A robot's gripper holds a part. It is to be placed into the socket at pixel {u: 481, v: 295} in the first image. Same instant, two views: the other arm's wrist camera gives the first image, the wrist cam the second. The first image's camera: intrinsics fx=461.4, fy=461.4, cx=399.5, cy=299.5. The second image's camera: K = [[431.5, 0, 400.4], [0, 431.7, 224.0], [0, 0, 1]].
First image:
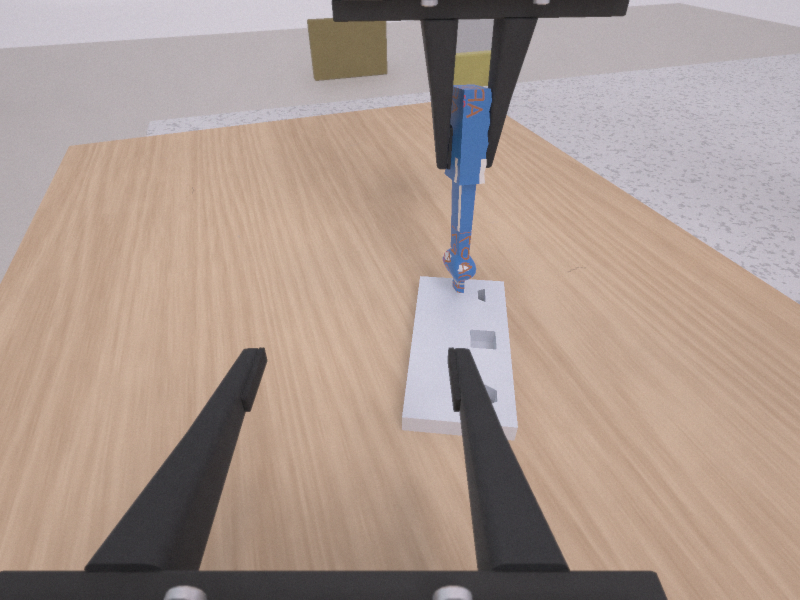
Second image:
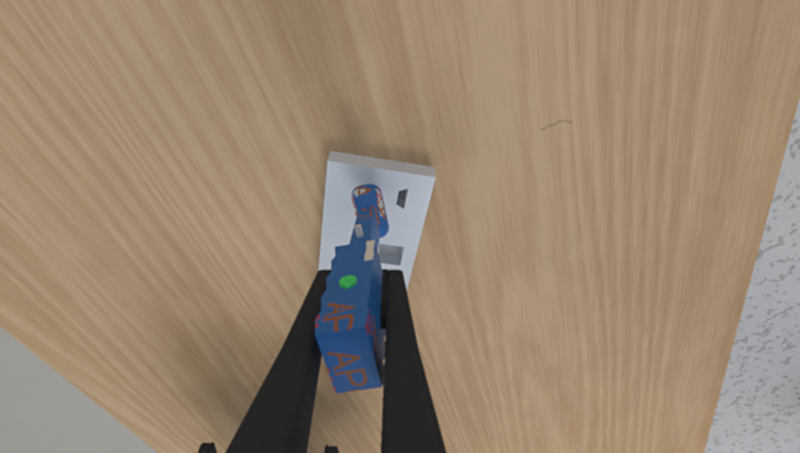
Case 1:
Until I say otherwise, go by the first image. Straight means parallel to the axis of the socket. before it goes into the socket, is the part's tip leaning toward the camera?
yes
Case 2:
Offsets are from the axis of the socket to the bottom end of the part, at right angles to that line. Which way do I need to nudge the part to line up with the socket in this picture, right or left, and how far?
Right, 11.0 mm
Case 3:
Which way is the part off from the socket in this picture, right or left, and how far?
Left, 11.0 mm
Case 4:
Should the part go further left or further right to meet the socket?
right
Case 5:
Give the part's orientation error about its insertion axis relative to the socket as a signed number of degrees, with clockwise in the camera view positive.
-20.4°
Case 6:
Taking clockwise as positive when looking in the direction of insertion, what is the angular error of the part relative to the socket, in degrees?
-20.4°
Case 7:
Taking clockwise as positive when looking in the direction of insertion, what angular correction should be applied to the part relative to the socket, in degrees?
20.4°
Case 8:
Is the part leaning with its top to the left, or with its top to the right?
Top to the left
